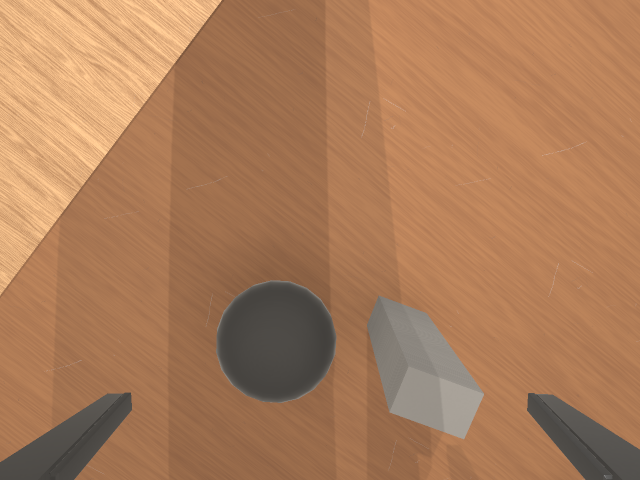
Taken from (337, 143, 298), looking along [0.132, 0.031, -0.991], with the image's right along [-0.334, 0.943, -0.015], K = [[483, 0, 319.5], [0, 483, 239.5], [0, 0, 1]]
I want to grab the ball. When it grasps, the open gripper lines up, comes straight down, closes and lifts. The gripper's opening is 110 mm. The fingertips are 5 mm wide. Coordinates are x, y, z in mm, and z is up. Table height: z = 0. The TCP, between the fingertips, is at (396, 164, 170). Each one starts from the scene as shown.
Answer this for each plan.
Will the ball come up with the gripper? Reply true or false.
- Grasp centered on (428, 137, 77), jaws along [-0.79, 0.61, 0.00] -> false
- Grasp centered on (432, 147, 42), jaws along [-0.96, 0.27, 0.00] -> true
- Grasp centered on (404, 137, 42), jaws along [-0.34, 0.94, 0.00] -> false
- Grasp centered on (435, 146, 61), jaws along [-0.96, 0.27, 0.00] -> false
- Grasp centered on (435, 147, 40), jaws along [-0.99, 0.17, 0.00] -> true
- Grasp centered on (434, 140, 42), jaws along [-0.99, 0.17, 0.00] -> true
